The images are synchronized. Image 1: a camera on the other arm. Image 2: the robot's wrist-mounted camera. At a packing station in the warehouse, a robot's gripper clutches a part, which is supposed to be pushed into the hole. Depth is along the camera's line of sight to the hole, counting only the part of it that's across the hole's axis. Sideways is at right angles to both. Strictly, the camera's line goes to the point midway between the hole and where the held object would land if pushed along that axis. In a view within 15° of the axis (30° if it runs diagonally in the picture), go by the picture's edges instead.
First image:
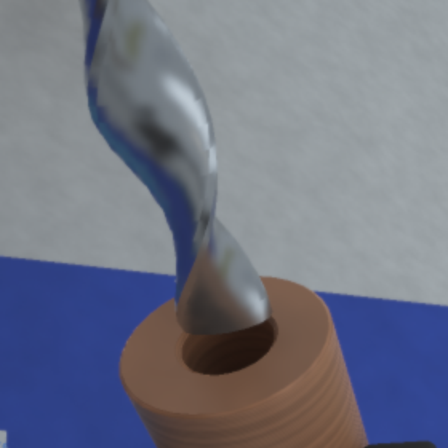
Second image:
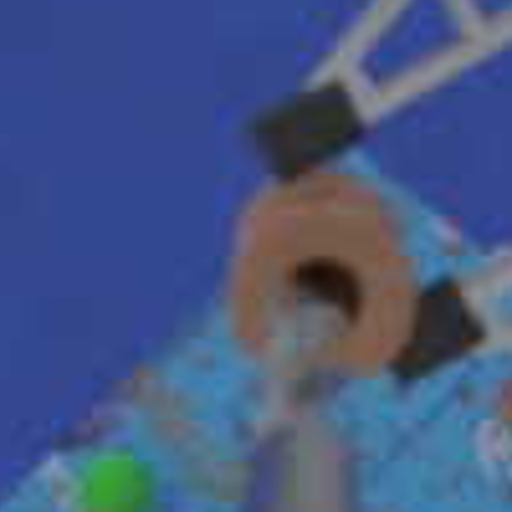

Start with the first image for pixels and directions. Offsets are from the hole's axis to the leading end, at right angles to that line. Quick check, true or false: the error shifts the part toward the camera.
False
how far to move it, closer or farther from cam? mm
closer, 2.0 mm
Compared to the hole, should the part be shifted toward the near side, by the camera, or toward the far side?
Toward the near side, 2.0 mm.
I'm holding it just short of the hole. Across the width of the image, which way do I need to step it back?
To the left.
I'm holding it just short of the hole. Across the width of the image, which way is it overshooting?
To the right.
